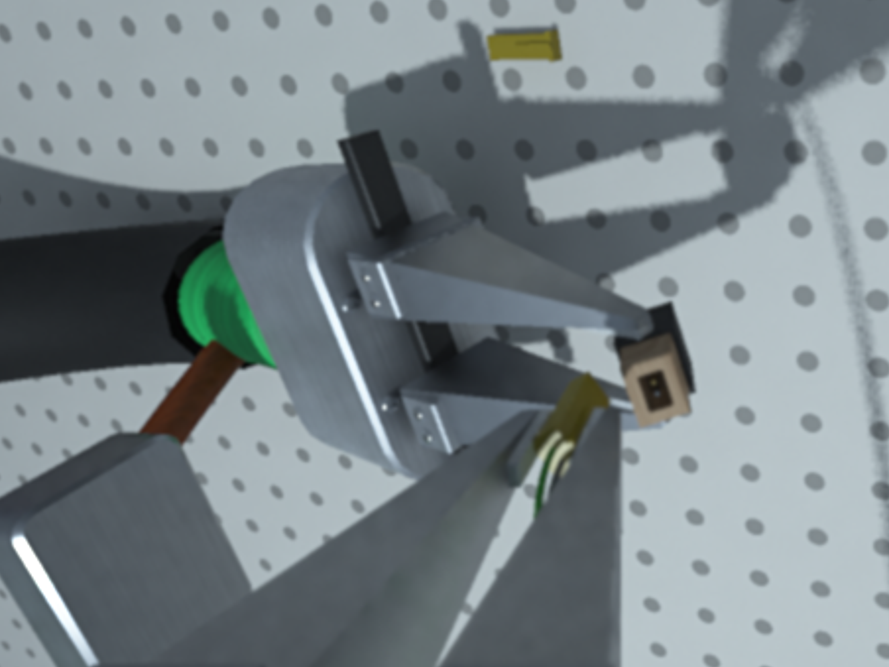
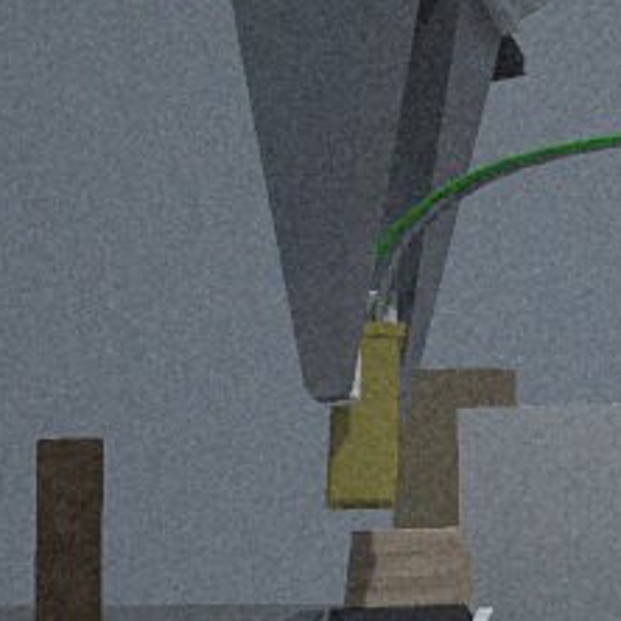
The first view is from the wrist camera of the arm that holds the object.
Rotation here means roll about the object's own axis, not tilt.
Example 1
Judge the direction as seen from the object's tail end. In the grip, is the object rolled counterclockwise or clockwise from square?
Counterclockwise

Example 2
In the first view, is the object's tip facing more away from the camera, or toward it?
Away

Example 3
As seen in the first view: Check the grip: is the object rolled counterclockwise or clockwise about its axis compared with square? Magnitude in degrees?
Counterclockwise, 32 degrees

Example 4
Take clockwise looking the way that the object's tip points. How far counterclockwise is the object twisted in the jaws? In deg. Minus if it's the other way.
32

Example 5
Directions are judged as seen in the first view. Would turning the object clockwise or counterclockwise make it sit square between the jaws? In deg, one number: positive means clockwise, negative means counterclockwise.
32
